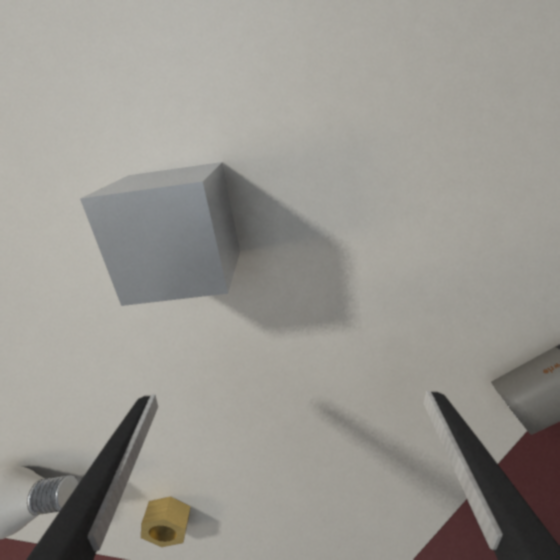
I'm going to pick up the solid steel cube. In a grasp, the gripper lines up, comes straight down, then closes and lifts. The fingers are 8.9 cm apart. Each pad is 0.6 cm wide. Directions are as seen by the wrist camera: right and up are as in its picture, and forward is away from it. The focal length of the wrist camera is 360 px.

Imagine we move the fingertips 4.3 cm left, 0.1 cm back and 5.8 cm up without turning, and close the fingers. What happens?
It's held firmly, and lifts cleanly.

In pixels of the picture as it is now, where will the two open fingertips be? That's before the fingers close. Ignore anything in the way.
(28, 228) and (295, 222)
